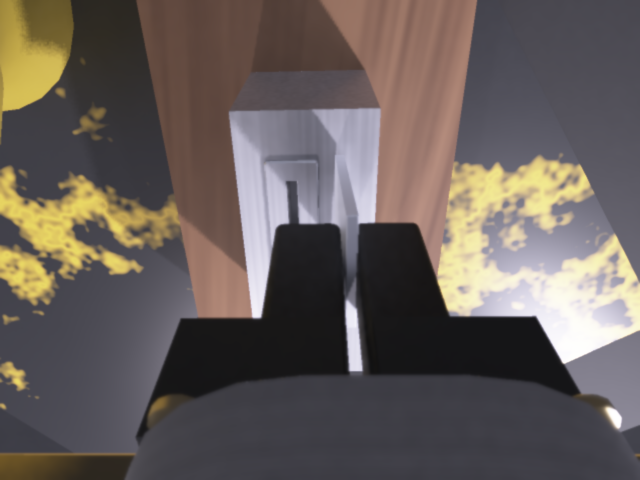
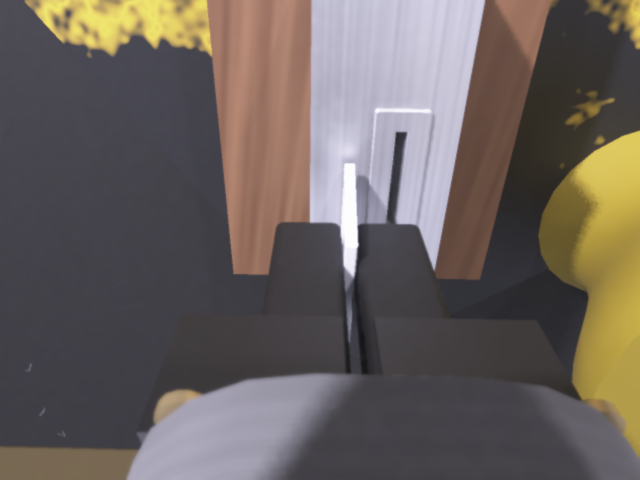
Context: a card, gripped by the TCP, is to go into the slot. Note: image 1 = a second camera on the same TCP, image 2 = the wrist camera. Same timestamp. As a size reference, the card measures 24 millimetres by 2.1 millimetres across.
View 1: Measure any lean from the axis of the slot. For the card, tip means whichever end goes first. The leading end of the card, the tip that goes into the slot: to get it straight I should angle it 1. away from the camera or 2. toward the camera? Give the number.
2

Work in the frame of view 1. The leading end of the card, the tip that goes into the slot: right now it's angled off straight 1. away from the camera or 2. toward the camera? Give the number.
1

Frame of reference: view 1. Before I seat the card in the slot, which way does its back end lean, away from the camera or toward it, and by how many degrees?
Toward the camera, by 2.8 degrees.

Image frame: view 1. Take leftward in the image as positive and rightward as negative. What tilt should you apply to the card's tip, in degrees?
-1.7°

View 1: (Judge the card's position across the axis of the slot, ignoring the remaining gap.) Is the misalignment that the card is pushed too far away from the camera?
No

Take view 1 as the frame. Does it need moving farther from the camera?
Yes.

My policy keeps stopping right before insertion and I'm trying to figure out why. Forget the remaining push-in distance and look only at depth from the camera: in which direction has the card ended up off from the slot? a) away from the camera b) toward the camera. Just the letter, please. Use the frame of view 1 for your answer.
b

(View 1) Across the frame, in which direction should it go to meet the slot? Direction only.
left

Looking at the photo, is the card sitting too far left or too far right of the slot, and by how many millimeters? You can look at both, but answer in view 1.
Too far right, 11 mm
